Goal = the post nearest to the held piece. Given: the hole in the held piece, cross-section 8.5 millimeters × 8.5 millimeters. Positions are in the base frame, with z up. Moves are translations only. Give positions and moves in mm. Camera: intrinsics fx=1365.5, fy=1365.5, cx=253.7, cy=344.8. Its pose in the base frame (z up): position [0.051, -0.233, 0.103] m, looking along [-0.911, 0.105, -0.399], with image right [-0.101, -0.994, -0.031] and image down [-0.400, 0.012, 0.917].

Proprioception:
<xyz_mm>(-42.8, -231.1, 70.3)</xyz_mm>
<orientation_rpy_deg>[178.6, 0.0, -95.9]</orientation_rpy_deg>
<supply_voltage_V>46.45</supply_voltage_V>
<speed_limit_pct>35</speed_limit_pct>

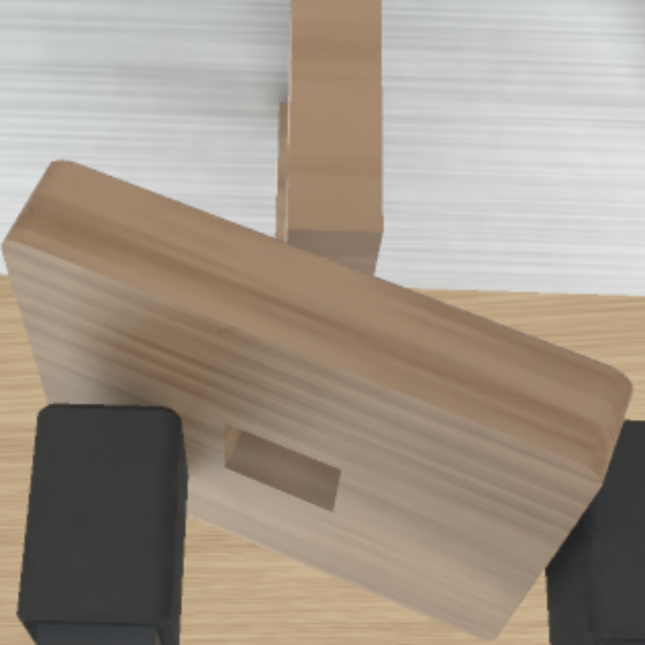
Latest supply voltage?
46.45 V

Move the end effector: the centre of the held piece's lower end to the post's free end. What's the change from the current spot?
(-0.6, -1.0, -11.3)

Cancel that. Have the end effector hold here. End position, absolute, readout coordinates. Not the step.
(-42.8, -231.1, 70.3)
